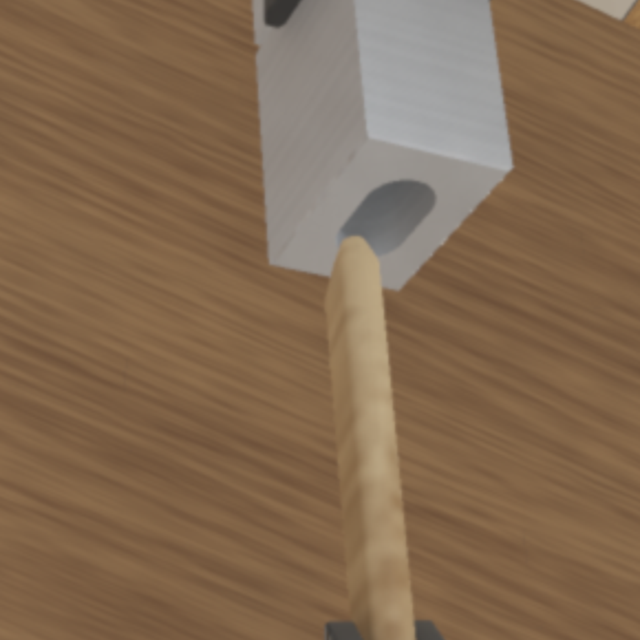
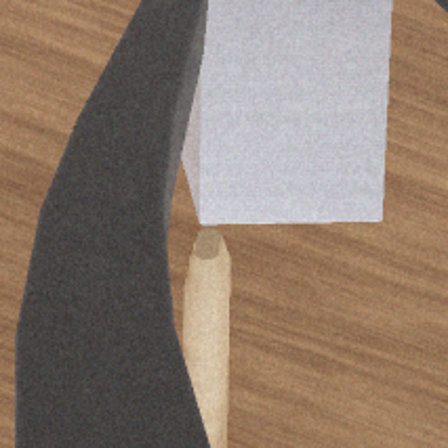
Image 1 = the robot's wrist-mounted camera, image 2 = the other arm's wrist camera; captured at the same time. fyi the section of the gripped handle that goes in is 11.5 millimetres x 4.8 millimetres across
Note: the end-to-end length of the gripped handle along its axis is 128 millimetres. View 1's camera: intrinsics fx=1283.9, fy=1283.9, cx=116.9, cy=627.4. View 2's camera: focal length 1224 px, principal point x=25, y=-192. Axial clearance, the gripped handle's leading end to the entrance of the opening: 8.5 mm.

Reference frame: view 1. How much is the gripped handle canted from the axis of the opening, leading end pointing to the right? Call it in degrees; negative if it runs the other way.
0.0

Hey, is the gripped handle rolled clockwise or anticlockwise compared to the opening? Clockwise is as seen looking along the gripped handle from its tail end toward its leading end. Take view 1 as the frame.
anticlockwise

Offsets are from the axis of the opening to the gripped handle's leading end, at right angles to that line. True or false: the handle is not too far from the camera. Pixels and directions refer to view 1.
True

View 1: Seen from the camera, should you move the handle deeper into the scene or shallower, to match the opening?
Deeper
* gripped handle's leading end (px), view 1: x=348, y=253
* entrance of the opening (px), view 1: x=384, y=220
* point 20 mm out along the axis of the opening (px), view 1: x=398, y=357
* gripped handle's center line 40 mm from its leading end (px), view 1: x=375, y=557
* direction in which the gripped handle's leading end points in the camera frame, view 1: [-0.01, -0.94, 0.34]
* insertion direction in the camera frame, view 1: [-0.01, -0.94, 0.34]
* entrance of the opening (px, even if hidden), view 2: x=266, y=165
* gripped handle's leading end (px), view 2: x=207, y=243
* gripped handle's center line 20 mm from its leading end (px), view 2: x=205, y=392
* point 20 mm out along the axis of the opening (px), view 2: x=262, y=315
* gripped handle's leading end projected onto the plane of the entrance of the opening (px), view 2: x=208, y=178
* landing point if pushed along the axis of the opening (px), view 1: x=343, y=196
